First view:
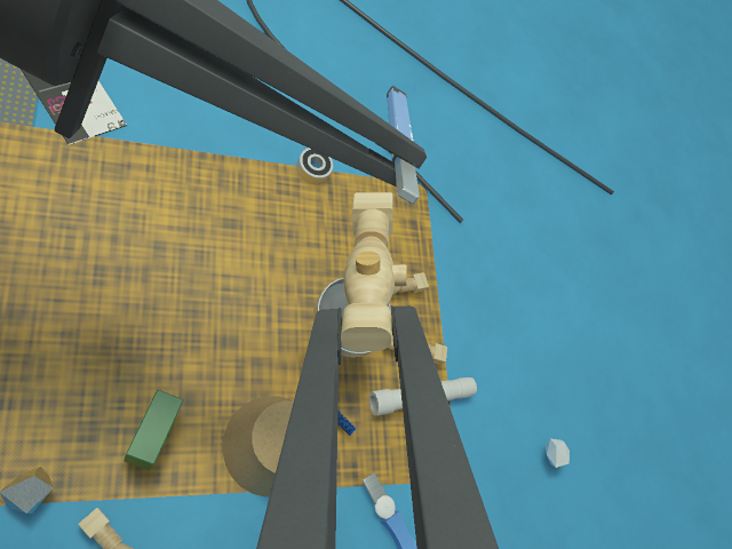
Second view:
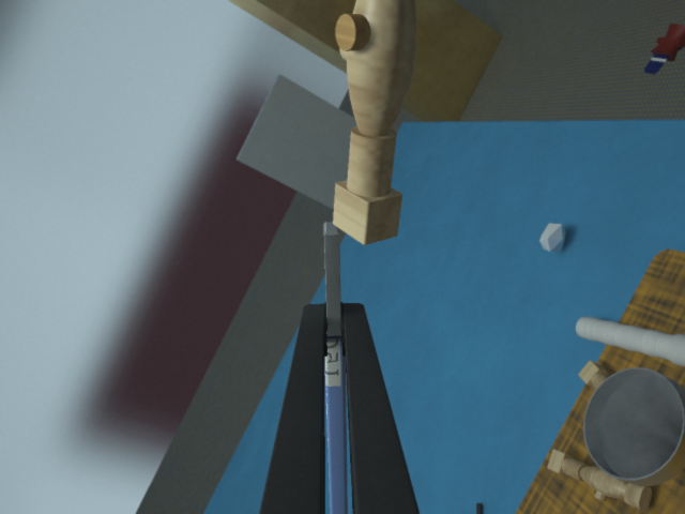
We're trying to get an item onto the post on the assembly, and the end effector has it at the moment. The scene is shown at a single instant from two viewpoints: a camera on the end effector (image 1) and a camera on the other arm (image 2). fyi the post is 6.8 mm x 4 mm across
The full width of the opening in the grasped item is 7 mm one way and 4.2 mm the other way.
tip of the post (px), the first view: [408, 196]
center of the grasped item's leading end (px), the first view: [373, 205]
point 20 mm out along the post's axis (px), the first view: [411, 223]
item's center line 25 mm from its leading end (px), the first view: [371, 246]
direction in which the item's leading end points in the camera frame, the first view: [0.03, -0.59, 0.80]
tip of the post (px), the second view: [331, 226]
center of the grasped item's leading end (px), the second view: [364, 230]
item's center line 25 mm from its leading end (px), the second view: [374, 128]
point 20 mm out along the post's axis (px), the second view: [329, 151]
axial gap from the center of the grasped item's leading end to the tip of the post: 3 mm
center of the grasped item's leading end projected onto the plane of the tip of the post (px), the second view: [364, 242]
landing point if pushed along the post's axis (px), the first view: [373, 201]

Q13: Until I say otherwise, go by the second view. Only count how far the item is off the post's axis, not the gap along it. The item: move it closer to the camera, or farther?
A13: Farther

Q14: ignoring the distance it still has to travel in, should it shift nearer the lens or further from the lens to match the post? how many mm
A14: further from the lens, 9 mm

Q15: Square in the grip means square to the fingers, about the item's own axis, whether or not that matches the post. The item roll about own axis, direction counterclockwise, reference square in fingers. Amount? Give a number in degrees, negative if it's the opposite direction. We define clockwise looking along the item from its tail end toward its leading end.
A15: 0

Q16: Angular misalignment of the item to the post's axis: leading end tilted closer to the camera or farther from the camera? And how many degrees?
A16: 1° closer

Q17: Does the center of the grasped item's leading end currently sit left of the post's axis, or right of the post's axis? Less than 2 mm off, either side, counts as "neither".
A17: right

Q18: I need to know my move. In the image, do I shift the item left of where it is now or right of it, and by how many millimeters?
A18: Left of it, 8 mm

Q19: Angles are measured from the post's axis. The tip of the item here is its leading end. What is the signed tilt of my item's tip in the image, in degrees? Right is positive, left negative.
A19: -5°

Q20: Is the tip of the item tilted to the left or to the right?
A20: The tip is tilted to the left.

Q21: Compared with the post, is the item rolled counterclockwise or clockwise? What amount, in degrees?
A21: 34° counterclockwise

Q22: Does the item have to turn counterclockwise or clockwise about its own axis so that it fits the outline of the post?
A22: clockwise

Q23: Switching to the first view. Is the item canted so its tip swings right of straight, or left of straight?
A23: Right

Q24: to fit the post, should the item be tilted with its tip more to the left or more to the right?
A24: left
